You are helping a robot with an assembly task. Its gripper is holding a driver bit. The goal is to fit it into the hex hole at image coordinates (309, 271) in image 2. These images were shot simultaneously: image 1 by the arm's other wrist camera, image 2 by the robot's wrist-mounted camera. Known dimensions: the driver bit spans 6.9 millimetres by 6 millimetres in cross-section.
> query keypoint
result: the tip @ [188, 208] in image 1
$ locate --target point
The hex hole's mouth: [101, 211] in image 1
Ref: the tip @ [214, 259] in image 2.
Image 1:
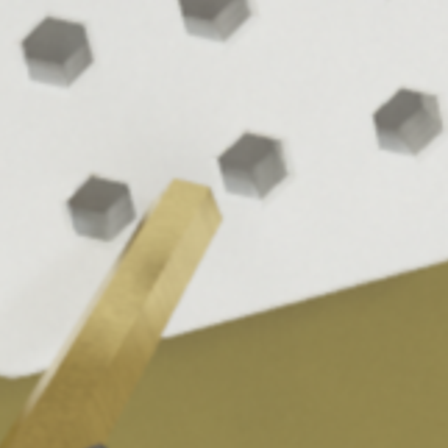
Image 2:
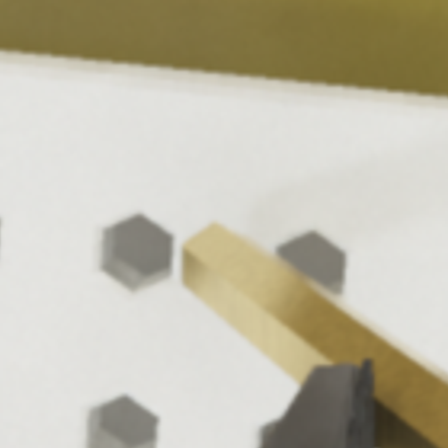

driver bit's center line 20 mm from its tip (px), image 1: [128, 311]
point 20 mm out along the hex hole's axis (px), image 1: [121, 298]
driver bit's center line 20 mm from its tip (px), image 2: [288, 316]
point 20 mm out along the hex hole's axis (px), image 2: [293, 319]
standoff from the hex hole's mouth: 3.2 mm
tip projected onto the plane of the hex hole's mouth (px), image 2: [218, 253]
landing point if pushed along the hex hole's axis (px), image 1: [184, 196]
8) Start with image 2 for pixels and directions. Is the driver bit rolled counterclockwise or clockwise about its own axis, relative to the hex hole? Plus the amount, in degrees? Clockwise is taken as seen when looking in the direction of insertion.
7° counterclockwise
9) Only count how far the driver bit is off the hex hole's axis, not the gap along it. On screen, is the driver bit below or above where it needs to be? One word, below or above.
above
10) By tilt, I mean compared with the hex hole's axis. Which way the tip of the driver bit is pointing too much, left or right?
It points too much to the left.
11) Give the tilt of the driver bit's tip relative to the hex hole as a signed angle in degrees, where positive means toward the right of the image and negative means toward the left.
-22°
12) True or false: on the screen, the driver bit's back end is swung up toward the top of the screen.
False
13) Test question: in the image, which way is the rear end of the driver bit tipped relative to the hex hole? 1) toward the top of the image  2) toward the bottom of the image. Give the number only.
2
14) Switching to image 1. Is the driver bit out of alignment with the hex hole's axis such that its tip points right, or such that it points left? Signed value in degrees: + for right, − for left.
22
